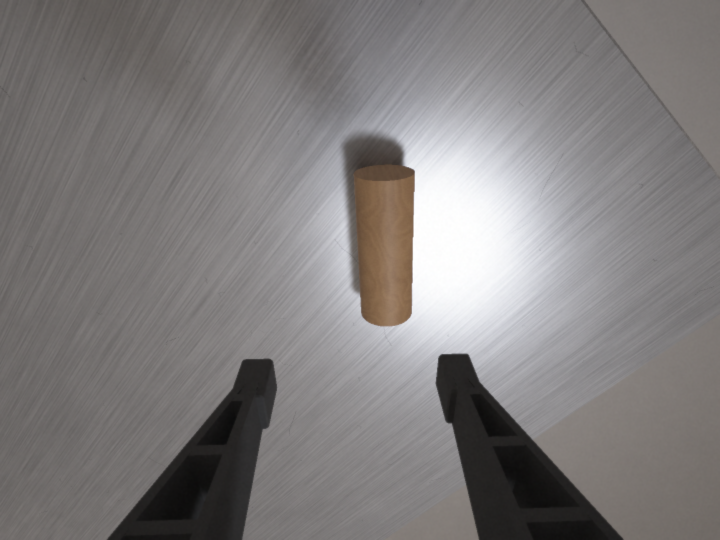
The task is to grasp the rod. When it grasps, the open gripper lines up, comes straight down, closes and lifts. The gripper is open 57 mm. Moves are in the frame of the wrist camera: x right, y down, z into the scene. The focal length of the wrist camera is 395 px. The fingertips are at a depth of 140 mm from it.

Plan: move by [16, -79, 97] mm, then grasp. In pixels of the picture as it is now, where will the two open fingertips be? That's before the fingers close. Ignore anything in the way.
[336, 198] and [431, 196]

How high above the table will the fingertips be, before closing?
19 mm

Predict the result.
It's held firmly, and lifts cleanly.

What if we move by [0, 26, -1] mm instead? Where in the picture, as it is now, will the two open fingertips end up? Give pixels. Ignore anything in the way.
[274, 449] and [437, 444]

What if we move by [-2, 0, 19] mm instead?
[279, 361] and [421, 358]

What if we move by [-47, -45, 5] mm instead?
[151, 247] and [307, 244]

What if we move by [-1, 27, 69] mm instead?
[301, 390] and [409, 387]

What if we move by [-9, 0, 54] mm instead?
[280, 345] and [396, 342]

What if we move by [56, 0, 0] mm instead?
[434, 374] and [594, 369]

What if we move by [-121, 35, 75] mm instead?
[81, 403] and [186, 400]

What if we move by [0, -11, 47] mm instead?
[296, 325] and [417, 322]
